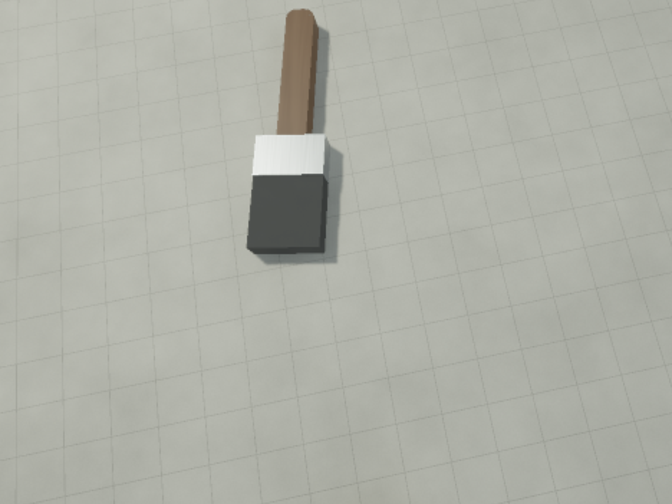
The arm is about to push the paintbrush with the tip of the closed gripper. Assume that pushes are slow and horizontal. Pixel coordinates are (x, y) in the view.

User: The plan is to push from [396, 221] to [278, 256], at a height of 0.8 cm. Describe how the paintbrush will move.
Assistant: It slides, and turns clockwise by about 20° (seen from above).
